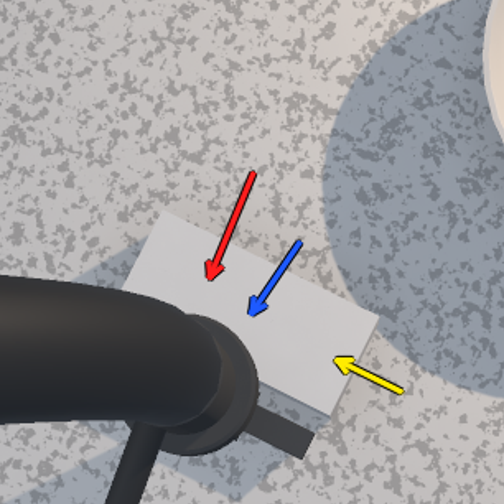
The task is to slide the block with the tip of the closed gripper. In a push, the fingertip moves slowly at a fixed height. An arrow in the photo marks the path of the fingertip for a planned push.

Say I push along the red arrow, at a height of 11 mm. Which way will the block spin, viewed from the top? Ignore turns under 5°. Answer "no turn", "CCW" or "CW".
CCW
